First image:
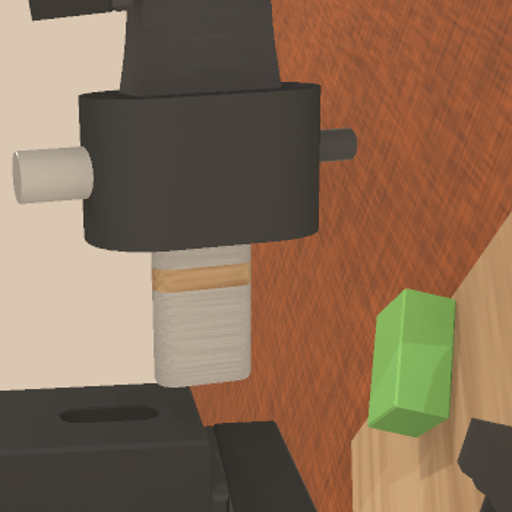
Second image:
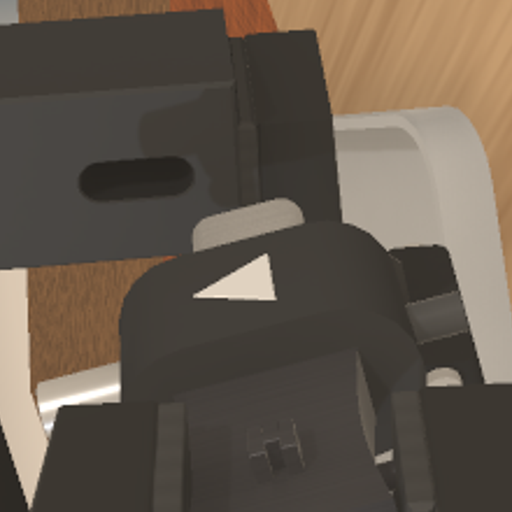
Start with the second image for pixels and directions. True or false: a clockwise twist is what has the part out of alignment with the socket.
False

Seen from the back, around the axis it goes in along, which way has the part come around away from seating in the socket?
Counterclockwise

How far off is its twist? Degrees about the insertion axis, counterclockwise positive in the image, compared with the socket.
+11

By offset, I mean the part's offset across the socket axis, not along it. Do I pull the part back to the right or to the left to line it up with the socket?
left

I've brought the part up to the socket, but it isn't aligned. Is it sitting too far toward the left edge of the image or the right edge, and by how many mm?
The right edge, 10 mm

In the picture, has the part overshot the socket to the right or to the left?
It has overshot to the right.

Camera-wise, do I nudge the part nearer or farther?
nearer
